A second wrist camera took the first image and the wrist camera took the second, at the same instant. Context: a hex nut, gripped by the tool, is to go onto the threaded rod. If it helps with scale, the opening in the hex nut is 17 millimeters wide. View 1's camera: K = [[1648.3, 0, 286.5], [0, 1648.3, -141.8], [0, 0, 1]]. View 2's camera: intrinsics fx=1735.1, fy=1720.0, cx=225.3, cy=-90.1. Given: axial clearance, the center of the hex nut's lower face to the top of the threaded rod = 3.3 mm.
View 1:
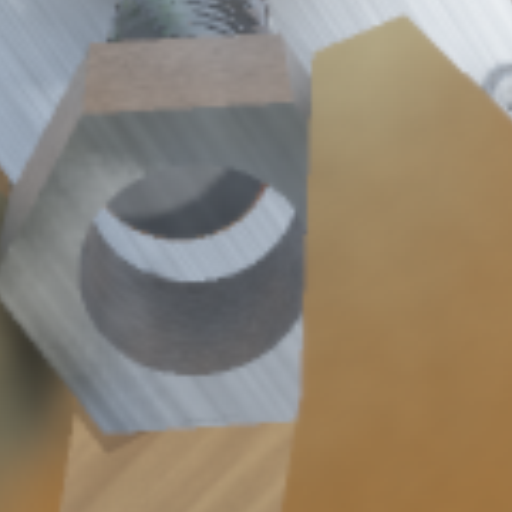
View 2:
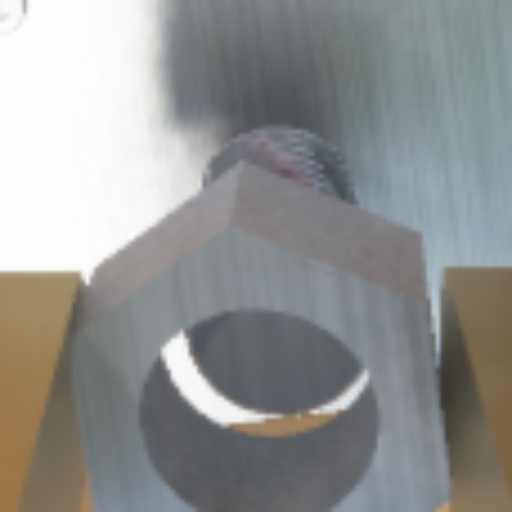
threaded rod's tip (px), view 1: (178, 160)
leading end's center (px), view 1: (193, 186)
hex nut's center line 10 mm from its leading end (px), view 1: (195, 247)
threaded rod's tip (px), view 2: (280, 331)
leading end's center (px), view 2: (269, 336)
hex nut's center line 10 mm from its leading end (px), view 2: (261, 396)
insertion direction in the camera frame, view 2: [0.02, -0.20, 0.98]
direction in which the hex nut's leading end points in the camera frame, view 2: [0.08, -0.20, 0.98]
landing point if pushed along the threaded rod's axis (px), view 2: (268, 318)
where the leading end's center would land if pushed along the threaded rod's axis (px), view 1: (195, 167)

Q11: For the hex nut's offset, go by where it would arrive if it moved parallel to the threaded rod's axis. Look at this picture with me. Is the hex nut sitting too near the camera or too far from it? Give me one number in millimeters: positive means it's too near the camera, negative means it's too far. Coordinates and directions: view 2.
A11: +1.1 mm

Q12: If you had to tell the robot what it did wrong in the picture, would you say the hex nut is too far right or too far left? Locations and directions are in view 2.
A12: I'd say it's too far left.

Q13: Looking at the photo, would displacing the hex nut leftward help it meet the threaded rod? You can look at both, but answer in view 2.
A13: No

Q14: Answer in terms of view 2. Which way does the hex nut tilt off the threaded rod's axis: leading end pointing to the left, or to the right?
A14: right

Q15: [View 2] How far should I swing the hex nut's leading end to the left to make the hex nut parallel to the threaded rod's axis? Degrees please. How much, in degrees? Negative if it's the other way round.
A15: 3.4

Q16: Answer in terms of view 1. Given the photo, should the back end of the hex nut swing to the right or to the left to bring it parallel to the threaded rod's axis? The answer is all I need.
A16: left
